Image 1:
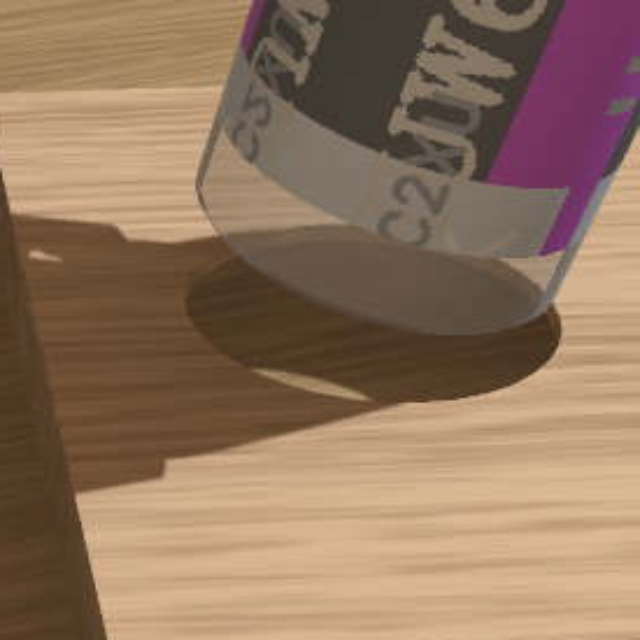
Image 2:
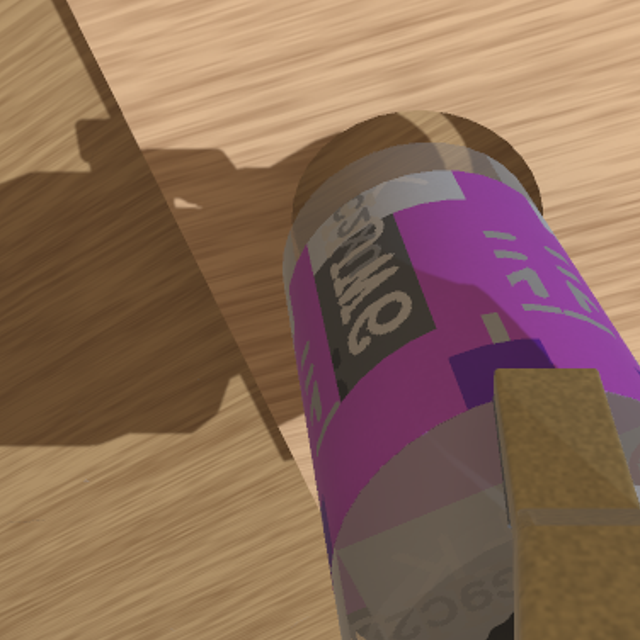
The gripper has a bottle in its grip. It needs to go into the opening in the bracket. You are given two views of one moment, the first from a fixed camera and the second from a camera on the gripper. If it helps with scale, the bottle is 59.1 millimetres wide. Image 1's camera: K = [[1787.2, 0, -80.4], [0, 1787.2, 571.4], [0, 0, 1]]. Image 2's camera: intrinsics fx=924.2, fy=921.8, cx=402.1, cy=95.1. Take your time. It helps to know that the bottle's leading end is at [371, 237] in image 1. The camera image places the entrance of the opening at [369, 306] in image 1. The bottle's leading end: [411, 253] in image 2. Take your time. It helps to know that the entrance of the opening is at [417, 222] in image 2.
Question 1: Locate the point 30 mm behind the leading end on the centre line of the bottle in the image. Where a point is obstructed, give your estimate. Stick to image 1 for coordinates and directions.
[442, 62]
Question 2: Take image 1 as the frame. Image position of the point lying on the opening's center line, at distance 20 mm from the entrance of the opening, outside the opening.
[388, 192]
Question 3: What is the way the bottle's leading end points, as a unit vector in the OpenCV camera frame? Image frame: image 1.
[-0.20, 0.75, 0.63]
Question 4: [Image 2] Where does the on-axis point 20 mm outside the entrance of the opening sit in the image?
[418, 272]
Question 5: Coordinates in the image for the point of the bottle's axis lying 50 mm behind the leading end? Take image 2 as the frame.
[472, 409]
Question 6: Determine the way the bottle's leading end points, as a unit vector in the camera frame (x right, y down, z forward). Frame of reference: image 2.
[-0.21, -0.41, 0.89]
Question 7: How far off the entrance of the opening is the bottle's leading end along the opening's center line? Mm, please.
12.2 mm
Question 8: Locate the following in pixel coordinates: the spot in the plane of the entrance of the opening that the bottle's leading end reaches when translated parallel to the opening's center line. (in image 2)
[411, 223]
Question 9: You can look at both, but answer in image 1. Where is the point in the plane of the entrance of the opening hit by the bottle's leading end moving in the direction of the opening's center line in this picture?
[360, 305]
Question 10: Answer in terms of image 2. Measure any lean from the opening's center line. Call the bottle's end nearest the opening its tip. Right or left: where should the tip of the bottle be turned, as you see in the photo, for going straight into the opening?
right
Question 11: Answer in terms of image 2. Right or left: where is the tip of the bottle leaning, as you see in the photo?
left
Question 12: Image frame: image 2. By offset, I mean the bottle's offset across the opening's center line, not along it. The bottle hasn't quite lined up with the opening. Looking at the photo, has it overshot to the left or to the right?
It has overshot to the left.
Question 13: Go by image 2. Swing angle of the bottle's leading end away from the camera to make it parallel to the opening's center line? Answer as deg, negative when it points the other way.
0
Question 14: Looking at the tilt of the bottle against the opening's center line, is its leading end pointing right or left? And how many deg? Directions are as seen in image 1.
Left, 12 degrees
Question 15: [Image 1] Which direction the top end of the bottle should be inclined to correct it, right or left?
It should be inclined to the left.
